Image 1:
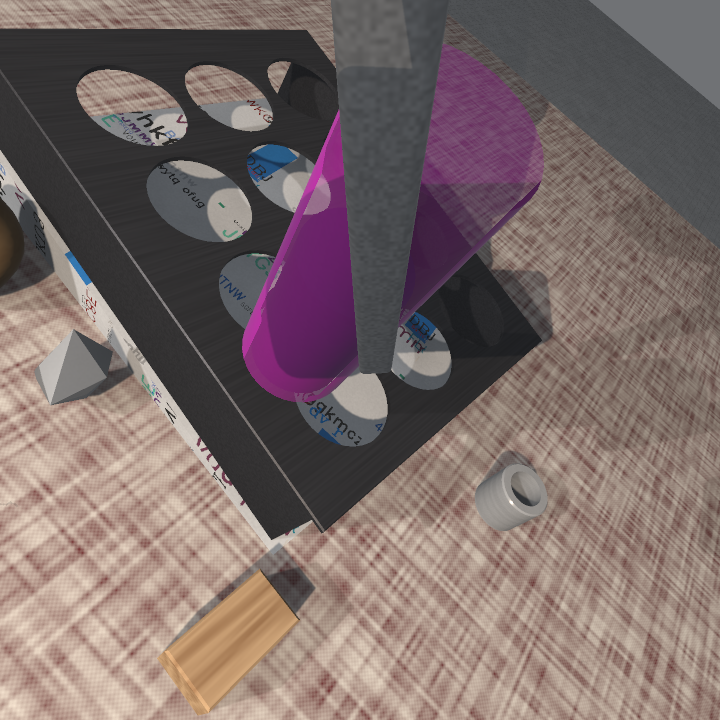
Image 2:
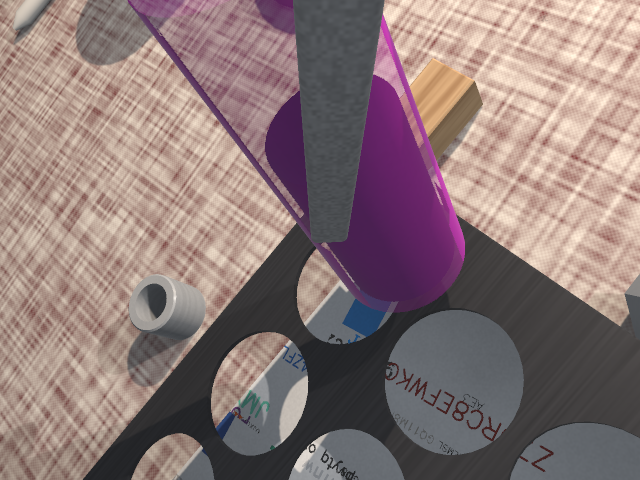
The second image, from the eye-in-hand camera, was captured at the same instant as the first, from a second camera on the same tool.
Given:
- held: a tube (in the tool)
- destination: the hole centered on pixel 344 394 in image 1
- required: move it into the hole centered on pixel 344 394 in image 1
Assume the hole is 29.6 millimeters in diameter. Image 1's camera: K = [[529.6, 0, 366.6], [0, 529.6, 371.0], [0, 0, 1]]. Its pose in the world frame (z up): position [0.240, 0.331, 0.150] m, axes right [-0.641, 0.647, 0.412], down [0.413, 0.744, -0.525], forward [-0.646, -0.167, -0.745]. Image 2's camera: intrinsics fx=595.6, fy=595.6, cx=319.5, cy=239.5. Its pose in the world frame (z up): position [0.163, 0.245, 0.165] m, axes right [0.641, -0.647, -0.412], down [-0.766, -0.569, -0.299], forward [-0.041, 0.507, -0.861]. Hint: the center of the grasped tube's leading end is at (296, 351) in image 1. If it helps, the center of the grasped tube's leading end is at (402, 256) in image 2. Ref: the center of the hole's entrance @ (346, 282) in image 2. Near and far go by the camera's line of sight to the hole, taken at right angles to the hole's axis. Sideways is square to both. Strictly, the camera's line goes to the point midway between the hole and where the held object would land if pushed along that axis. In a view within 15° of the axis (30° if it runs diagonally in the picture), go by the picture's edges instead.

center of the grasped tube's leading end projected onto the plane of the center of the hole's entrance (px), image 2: (422, 274)
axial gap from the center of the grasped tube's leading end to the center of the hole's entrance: 12 mm
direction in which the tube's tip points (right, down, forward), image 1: [-0.37, 0.34, 0.86]
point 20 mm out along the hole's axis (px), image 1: (382, 362)

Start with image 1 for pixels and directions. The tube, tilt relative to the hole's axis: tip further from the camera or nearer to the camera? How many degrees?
further, 10°

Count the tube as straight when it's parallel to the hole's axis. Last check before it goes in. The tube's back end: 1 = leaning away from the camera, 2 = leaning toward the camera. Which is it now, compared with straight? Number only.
2
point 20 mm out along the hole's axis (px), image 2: (302, 253)
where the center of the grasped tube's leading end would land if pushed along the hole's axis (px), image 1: (278, 371)
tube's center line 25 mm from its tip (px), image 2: (364, 187)

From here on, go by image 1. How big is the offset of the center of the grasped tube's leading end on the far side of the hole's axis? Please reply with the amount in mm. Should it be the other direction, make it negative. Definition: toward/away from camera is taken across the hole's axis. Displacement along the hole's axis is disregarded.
-10
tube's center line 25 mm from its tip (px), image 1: (328, 305)

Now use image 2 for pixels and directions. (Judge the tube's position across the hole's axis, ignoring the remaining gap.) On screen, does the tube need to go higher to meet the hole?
No

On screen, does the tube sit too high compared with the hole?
Yes

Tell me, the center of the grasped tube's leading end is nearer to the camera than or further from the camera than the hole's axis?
nearer

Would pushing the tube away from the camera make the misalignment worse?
No
